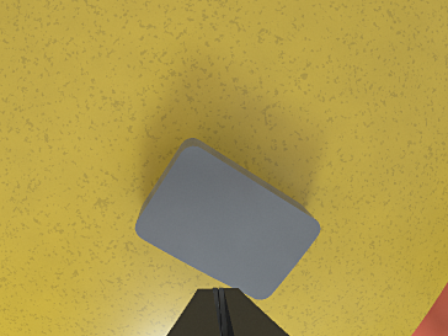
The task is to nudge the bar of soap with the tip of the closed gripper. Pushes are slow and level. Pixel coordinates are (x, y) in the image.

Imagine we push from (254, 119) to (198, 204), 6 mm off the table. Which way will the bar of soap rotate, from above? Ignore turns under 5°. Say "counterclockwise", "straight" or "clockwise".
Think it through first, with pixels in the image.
In the image, it goes mostly down.
The center of mass is at (228, 221). Projected to the push's height, it's at (226, 217).
The push's line passes left of the center of mass.
Pushing down, left of the center of mass, turns it counterclockwise.
Answer: counterclockwise
